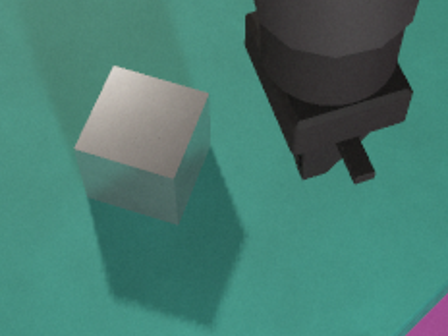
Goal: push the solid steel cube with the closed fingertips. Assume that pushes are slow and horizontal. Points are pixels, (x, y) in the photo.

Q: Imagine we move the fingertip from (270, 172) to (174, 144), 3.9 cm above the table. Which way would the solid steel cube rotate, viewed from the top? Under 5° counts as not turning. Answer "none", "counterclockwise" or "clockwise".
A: none
